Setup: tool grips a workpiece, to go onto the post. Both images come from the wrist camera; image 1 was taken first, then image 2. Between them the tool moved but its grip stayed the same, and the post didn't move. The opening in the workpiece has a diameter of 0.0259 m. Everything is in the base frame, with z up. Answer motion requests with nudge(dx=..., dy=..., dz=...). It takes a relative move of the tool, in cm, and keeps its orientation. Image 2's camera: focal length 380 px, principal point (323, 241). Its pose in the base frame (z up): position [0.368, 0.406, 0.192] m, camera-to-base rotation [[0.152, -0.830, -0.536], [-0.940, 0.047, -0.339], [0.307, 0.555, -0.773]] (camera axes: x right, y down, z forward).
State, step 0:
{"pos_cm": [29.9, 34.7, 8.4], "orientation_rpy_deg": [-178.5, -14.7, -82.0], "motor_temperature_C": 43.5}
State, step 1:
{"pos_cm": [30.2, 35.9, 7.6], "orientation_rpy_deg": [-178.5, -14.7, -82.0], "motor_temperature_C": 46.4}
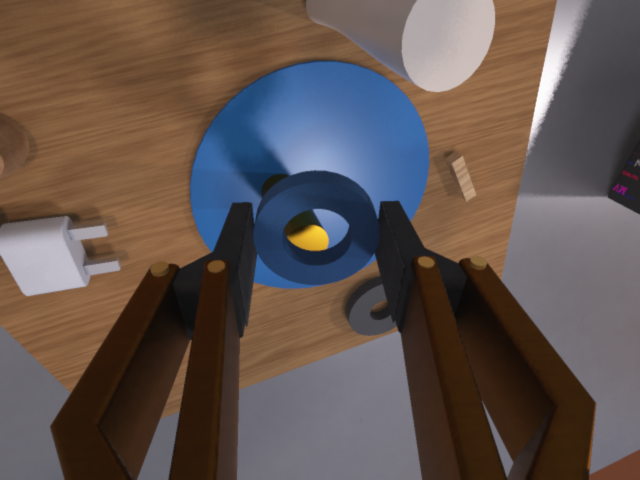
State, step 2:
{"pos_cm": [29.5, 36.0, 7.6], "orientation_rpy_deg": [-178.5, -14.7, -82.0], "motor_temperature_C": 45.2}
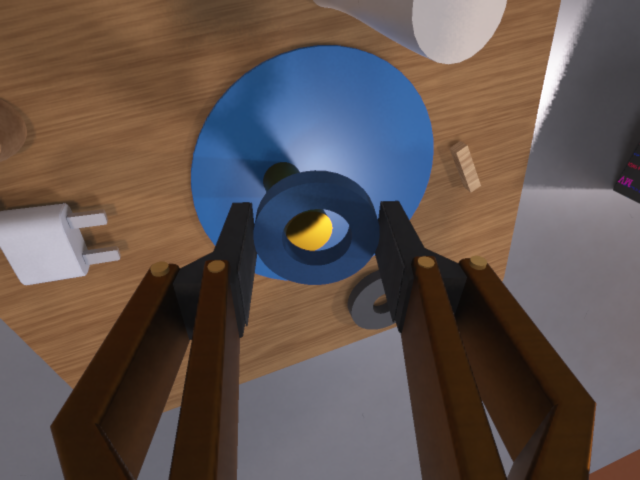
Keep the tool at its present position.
nudge(dx=0.0, dy=0.0, dz=0.0)
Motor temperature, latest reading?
45.2 C
